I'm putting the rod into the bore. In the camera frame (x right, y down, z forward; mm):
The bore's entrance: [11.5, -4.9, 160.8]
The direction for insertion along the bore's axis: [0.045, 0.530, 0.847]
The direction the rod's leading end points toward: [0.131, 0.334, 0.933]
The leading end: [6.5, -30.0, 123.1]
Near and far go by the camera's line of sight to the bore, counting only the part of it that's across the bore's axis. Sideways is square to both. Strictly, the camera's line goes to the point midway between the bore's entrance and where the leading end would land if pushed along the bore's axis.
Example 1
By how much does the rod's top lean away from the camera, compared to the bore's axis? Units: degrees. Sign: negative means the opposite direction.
-12.5

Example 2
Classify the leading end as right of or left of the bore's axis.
Left

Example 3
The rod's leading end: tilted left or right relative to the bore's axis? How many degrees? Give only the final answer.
4.5 deg right

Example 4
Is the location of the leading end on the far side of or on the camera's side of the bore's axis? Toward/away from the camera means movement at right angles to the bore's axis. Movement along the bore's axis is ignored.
Far side
